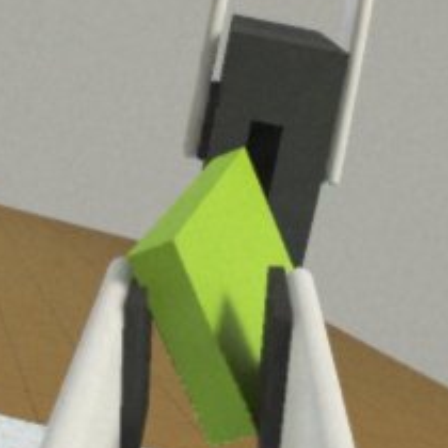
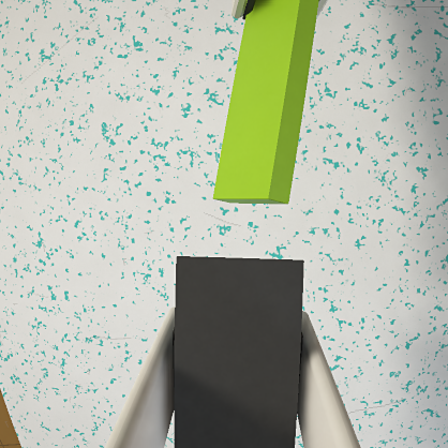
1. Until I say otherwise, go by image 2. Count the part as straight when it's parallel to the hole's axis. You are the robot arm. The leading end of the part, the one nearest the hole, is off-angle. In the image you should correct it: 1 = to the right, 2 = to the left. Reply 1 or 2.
1
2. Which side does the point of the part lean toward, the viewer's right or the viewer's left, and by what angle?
The viewer's left, 8°
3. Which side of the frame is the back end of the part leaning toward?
Right
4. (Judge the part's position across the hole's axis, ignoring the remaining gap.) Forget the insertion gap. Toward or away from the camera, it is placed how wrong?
Too far away from the camera
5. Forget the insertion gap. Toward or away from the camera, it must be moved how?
Toward the camera
